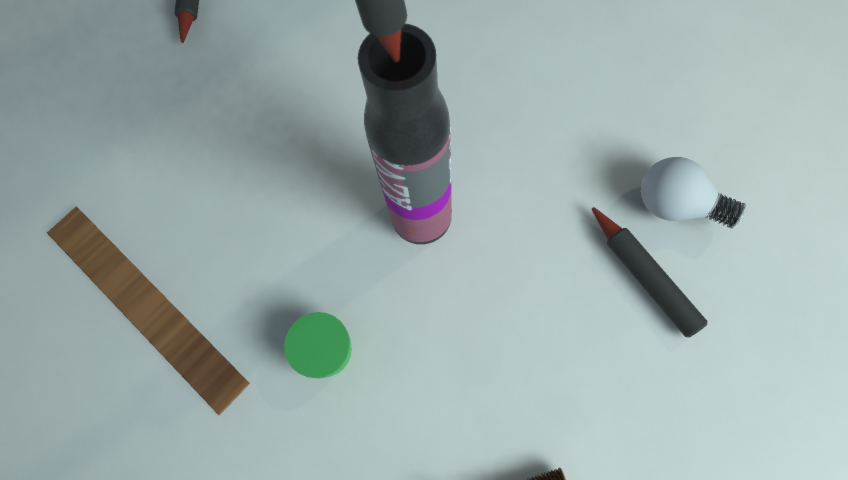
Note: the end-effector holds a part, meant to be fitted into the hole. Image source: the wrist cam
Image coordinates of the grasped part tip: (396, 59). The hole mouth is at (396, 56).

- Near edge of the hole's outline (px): (400, 81)
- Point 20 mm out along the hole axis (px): (388, 4)
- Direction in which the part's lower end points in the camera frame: [0.13, 0.34, 0.93]
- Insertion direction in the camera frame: [0.05, 0.31, 0.95]
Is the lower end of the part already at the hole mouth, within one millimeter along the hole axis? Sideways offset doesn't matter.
Yes
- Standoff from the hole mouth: 0.2 mm
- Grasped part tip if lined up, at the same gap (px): (396, 55)
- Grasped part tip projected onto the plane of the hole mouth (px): (396, 59)
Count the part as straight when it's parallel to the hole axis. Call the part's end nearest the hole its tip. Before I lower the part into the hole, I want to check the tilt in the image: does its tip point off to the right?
Yes
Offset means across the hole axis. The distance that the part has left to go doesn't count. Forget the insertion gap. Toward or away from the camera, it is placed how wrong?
Too much toward the camera
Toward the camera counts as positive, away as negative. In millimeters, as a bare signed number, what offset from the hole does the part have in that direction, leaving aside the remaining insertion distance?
1.1
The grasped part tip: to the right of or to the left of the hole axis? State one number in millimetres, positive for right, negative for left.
-0.3
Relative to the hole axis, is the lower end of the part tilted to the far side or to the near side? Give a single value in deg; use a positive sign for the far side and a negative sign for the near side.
-3
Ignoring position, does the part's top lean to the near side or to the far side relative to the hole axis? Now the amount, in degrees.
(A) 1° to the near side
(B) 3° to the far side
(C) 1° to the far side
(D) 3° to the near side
B
